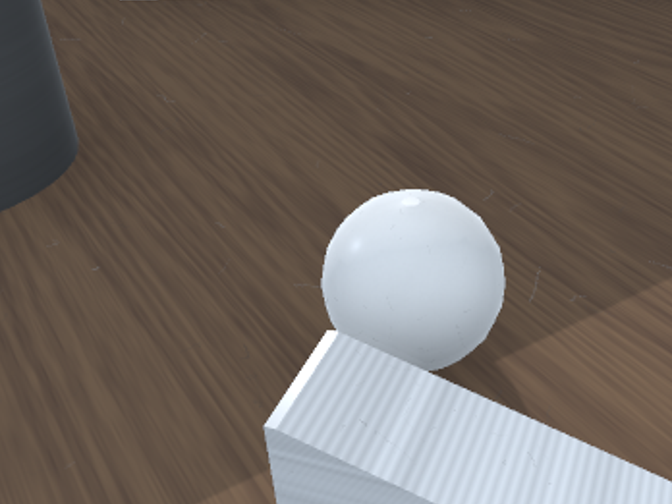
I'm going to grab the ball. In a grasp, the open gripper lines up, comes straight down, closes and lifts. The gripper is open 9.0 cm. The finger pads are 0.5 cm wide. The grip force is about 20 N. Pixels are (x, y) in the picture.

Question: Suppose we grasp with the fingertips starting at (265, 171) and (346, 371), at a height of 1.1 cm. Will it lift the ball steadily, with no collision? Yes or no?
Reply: No
